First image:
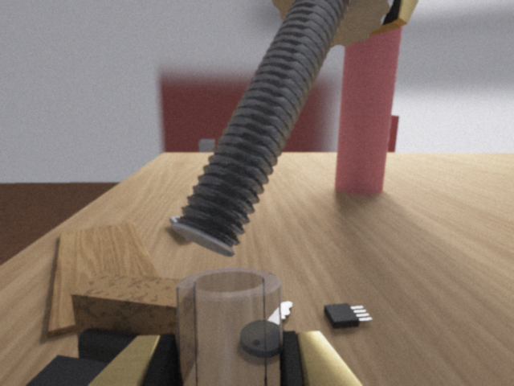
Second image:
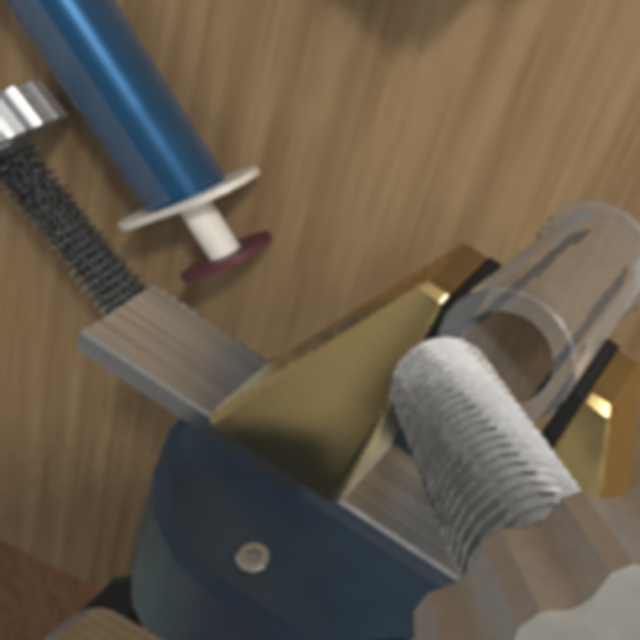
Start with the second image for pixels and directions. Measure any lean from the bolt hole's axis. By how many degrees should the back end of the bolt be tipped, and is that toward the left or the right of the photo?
32°, toward the left.

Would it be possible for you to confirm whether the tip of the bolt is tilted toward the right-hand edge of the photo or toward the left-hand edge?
It is tilted toward the left-hand edge.

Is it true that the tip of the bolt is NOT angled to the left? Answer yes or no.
no

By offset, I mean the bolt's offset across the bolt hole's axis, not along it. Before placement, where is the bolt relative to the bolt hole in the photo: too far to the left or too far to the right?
It's too far to the left.

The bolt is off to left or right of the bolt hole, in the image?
Left

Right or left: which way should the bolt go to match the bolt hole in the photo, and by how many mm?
Right, 5.2 mm

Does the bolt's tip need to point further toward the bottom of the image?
No

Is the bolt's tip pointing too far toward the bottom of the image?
Yes
